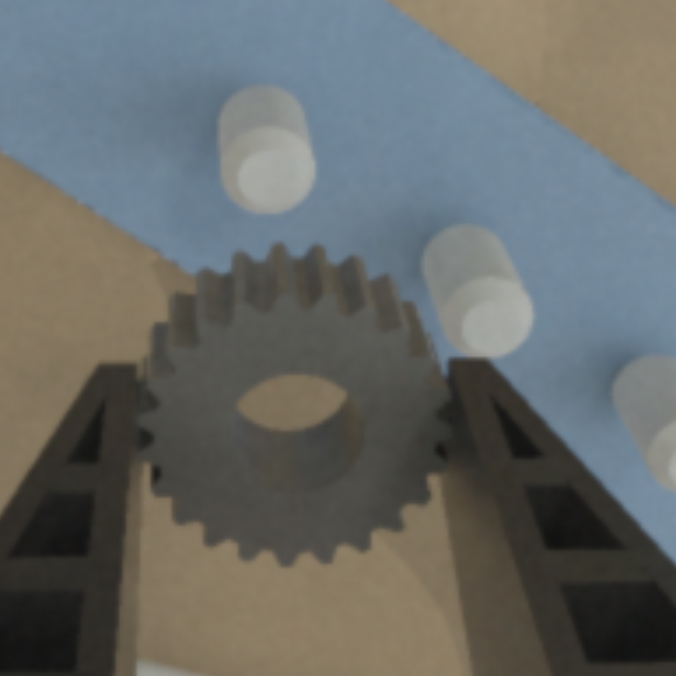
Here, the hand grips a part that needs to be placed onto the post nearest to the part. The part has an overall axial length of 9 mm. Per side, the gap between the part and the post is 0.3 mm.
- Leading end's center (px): (288, 375)
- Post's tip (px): (269, 178)
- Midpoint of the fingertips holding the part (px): (291, 412)
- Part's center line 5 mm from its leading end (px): (292, 408)
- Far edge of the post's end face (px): (272, 206)
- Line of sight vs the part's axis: 34°
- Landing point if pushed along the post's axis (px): (268, 216)
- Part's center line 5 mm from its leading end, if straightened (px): (292, 408)
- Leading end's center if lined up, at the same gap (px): (288, 328)
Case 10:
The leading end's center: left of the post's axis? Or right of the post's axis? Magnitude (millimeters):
Left, 0.6 mm
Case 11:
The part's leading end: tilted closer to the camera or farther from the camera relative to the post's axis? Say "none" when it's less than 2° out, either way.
none
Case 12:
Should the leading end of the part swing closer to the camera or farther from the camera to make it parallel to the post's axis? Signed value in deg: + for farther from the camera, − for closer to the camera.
0
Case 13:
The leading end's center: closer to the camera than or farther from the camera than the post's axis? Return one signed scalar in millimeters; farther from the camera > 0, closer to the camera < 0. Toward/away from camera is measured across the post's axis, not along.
4.9
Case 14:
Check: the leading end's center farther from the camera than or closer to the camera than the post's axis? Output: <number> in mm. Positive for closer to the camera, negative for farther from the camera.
-4.9
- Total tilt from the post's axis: 0°
